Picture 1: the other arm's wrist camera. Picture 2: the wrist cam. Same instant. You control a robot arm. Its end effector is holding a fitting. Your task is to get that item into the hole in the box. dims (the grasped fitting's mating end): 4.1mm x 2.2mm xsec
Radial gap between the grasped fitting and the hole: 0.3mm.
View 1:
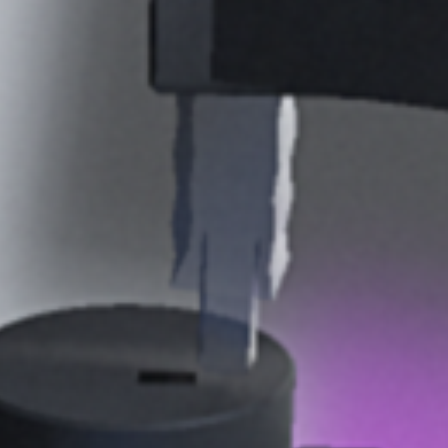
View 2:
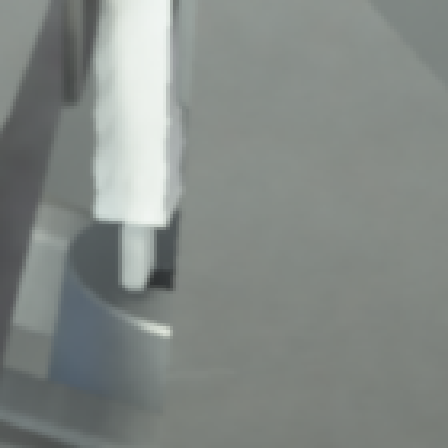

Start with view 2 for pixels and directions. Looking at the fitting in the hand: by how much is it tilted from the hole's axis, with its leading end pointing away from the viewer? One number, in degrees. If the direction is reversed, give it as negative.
+1

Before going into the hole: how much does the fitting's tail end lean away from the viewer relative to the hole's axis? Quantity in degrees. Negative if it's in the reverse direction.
-1

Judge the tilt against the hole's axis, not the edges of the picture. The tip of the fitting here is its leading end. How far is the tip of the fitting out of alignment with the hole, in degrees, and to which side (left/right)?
8 degrees, right

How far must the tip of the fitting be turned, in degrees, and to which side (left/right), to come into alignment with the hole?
8 degrees, left

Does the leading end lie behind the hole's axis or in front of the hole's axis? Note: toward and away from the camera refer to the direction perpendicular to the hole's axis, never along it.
In front

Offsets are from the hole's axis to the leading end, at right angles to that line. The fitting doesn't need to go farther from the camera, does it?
Yes, it does.

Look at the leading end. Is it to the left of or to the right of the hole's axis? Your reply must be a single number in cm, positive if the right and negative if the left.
-0.2
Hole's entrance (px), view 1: (166, 377)
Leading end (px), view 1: (225, 370)
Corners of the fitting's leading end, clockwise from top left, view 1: (208, 363), (247, 368), (243, 378), (204, 373)
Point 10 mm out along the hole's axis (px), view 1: (167, 256)
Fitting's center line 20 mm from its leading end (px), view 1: (235, 126)
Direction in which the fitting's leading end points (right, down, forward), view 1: [-0.02, 0.81, 0.59]
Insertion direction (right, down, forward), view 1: [-0.02, 0.88, 0.47]
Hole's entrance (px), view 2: (161, 278)
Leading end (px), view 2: (137, 281)
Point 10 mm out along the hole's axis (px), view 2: (177, 188)
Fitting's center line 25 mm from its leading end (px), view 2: (141, 41)
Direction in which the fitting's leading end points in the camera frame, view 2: [-0.03, 0.95, 0.32]
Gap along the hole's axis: 0.2 cm
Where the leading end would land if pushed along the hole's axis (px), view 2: (134, 297)
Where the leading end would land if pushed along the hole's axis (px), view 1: (225, 390)
